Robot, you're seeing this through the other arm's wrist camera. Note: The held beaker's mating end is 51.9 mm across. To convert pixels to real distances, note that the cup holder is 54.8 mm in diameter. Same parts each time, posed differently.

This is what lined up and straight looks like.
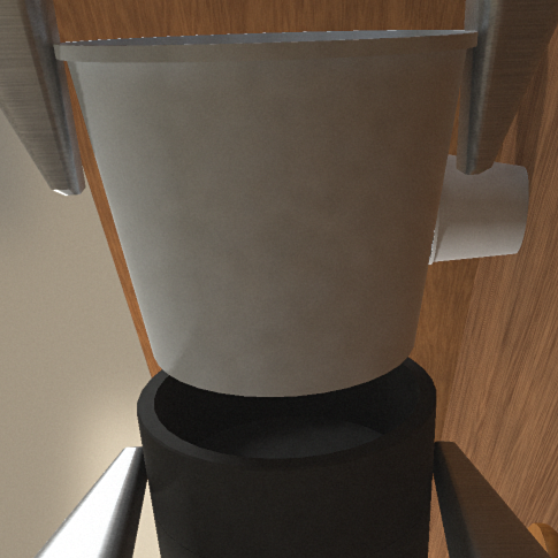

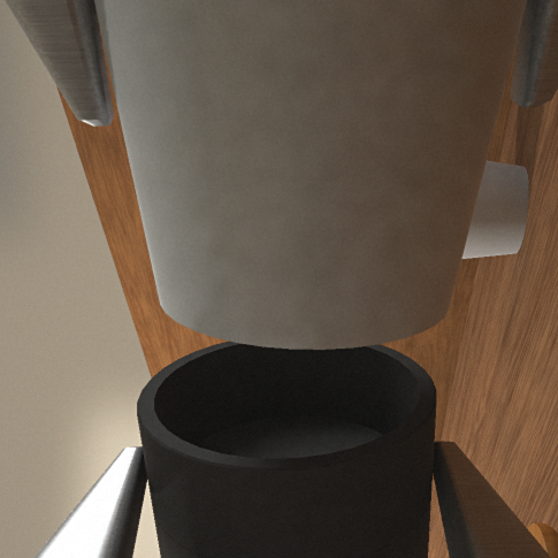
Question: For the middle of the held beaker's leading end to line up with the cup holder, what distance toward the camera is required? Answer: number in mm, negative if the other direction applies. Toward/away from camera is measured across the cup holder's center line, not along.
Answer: -9.5
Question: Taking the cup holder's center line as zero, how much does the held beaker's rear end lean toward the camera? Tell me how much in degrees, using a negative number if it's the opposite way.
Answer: -1
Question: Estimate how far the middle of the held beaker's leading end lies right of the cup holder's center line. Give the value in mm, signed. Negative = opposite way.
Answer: +4.3
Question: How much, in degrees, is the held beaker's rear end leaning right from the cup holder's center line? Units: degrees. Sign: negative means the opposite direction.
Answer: +3
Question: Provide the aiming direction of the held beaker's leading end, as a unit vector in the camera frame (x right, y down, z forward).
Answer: [-0.03, 0.88, 0.47]

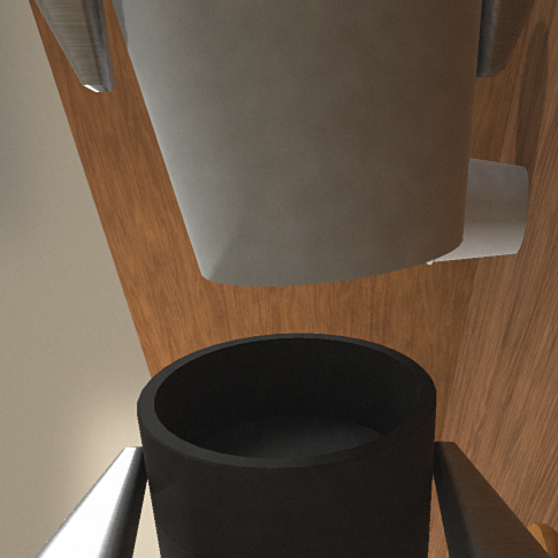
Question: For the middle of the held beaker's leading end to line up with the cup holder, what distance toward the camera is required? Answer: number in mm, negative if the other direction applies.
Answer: +6.8
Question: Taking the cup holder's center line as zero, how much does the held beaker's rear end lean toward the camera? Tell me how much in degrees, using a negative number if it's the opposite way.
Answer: -5
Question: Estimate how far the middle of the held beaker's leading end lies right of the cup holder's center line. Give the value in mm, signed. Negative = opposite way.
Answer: +9.7
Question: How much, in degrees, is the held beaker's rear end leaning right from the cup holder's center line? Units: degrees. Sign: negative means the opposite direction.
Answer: -6
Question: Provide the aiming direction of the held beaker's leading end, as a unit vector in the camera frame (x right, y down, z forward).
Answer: [0.12, 0.91, 0.40]

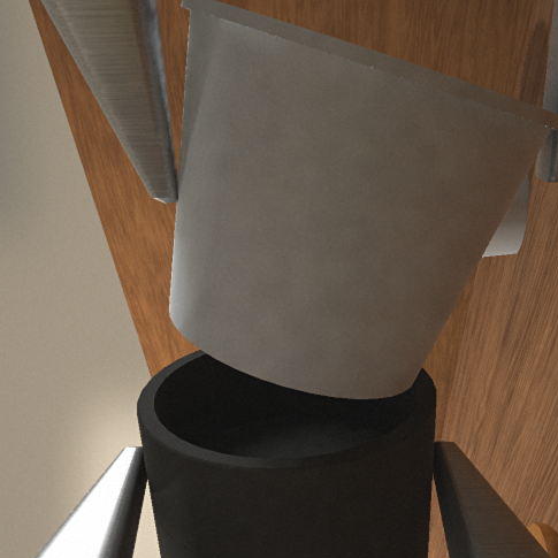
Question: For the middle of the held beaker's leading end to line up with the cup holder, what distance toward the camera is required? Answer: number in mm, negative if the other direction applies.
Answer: +3.2
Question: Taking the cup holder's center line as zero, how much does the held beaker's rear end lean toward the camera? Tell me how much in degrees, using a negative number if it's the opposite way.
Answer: -2
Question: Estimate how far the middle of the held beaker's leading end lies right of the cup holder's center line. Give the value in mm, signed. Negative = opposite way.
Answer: +2.2
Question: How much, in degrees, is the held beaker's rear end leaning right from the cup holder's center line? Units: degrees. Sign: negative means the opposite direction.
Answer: +18
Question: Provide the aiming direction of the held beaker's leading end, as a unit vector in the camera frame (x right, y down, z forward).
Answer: [-0.28, 0.86, 0.42]

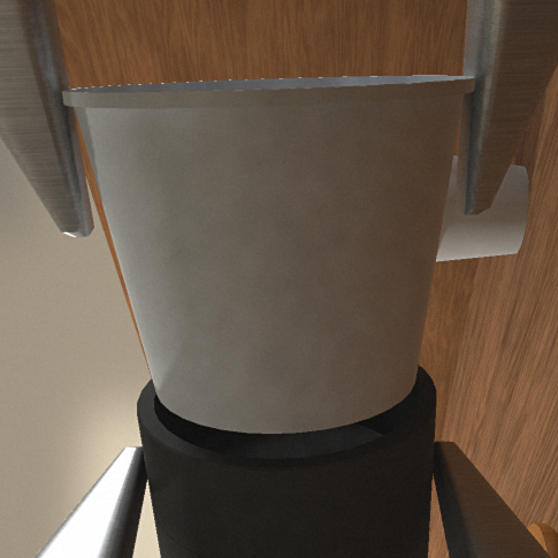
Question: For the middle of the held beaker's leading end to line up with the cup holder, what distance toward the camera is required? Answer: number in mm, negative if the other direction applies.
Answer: -2.7
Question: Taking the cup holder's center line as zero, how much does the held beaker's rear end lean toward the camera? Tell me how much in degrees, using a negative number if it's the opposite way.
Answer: -3
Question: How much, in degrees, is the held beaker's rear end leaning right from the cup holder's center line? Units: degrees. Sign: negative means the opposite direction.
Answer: 0
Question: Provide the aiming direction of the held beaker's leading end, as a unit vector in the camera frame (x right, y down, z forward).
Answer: [0.03, 0.90, 0.43]

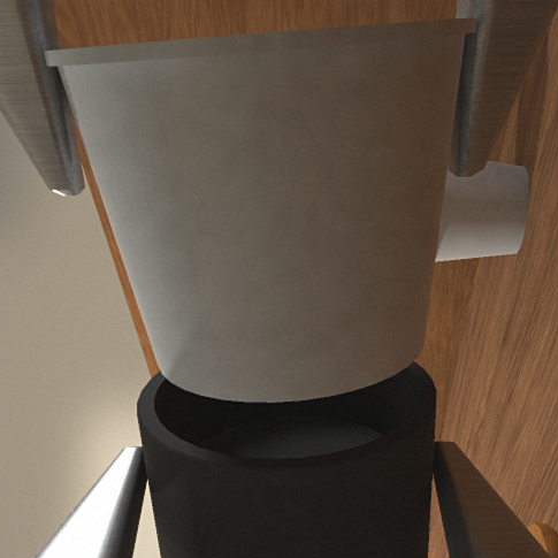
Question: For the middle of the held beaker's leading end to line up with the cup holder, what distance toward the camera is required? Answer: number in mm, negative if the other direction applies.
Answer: -3.7
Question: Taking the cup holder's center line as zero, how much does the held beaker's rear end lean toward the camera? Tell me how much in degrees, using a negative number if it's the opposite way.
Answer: -1
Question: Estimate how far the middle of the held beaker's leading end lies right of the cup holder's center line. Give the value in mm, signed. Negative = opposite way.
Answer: +1.3
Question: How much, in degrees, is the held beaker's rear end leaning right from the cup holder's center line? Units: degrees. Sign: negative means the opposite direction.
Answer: -2
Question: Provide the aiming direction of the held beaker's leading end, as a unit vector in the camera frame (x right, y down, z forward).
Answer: [0.07, 0.89, 0.46]
